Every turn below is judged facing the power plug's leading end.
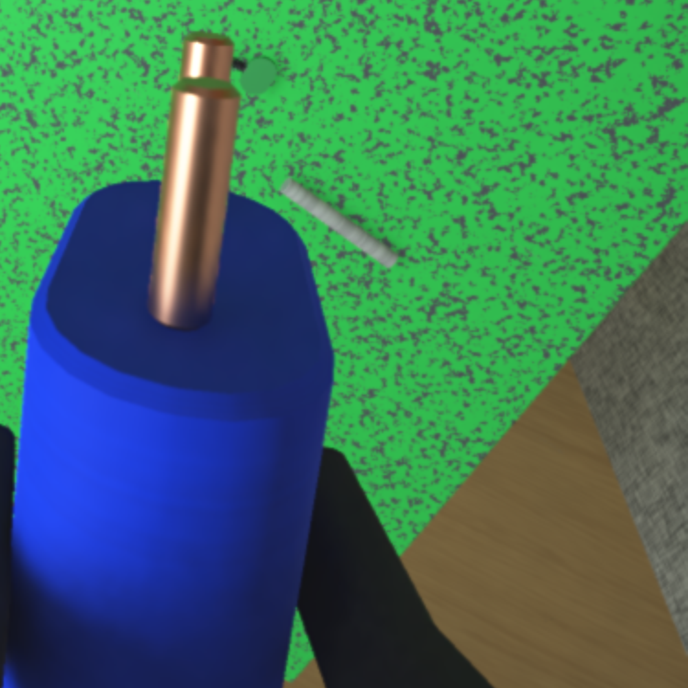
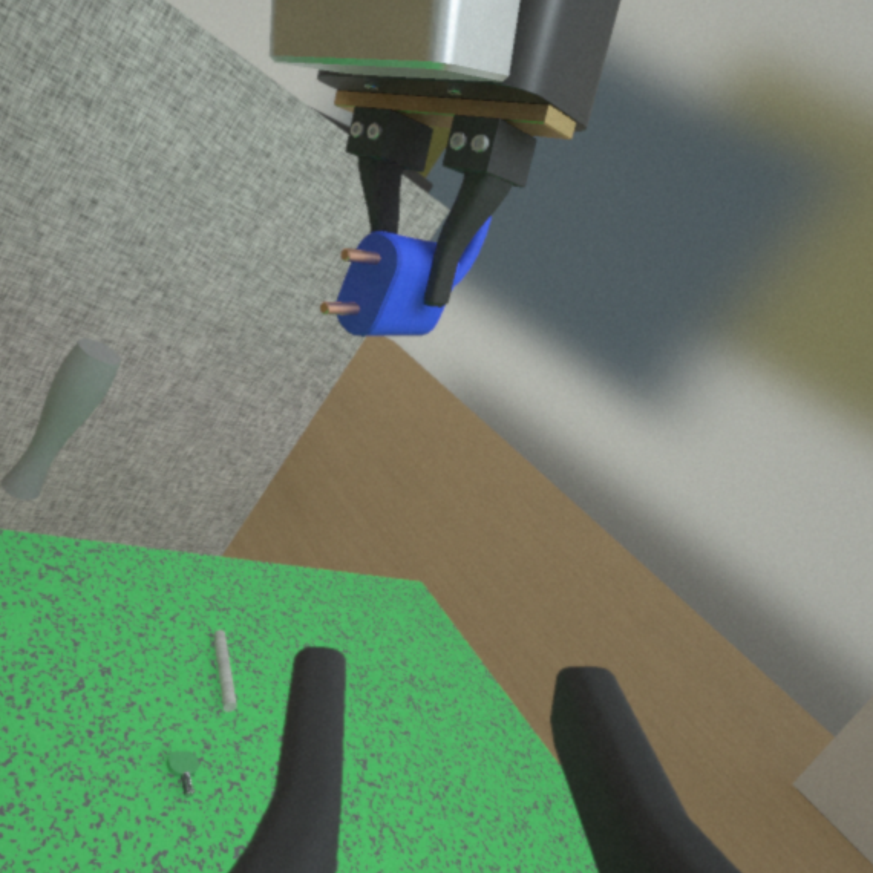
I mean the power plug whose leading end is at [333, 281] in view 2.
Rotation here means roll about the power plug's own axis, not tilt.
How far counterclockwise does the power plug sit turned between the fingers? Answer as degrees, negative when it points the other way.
-12
